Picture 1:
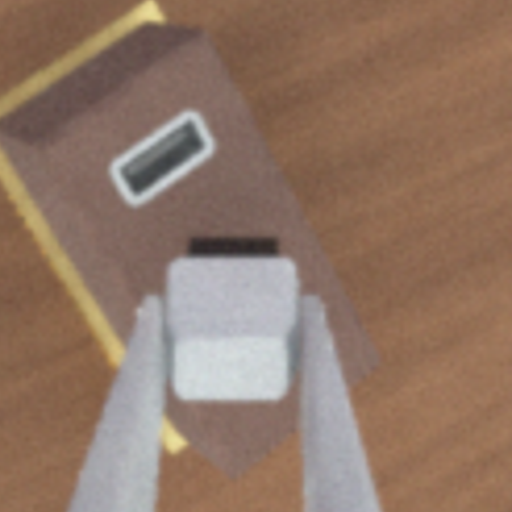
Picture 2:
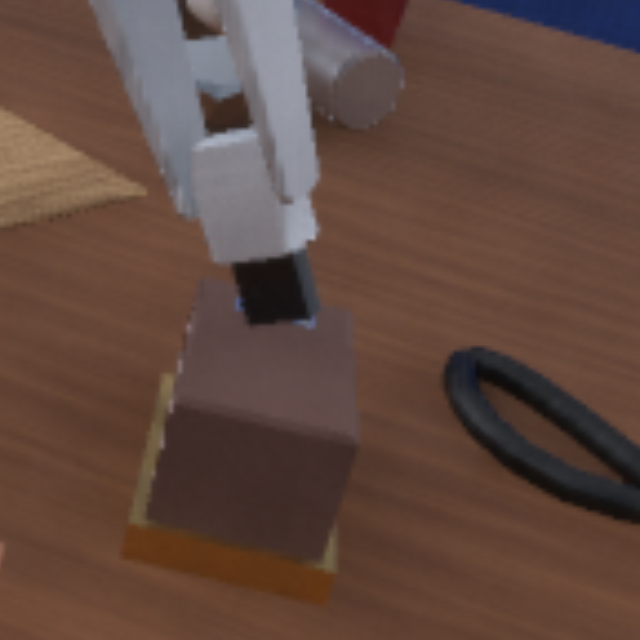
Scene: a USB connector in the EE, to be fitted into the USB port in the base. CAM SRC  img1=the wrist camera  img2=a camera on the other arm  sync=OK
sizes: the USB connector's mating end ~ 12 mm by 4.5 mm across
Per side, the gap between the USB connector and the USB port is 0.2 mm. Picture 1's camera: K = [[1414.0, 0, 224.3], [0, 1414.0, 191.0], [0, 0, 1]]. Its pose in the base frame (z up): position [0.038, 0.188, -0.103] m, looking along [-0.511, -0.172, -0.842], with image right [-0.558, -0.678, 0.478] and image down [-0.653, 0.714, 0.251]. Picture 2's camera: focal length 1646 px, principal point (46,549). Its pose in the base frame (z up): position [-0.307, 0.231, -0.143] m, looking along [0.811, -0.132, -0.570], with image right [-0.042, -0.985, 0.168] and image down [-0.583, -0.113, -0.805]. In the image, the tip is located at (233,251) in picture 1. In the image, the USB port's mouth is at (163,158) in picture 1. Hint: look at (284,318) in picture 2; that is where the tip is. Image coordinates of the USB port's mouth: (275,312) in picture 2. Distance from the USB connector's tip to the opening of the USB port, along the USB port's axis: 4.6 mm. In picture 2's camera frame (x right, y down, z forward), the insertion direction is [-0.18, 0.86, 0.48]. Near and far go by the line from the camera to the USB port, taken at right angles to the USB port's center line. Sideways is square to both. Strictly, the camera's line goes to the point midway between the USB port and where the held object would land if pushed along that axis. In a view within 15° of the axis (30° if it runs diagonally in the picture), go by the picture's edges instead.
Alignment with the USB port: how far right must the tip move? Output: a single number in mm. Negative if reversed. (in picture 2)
-1.8
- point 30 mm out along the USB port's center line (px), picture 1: (266,197)
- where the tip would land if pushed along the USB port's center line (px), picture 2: (277,343)
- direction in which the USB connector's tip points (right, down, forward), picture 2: [0.31, 0.87, 0.37]
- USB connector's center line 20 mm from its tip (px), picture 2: (253,203)
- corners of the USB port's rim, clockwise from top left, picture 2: (241,299), (310,315), (309,325), (240,308)
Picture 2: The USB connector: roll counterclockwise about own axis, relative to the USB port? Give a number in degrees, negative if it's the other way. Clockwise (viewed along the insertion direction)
-26
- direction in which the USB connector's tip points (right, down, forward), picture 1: [0.02, -0.40, 0.92]
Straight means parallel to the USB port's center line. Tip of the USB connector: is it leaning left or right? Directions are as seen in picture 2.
Right.
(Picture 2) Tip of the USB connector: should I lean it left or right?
Left.
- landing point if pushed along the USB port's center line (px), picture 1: (218,244)
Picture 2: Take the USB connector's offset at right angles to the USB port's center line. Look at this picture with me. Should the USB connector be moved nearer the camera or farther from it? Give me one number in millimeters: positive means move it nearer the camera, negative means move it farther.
-15.0 mm
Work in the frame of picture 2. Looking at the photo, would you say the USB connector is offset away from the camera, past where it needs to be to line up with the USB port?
No
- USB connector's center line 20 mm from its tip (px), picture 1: (231,322)
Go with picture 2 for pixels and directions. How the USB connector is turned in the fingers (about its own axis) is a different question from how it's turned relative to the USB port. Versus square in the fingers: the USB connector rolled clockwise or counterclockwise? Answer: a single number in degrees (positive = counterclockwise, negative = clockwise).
0
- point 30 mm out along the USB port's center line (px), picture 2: (320,145)
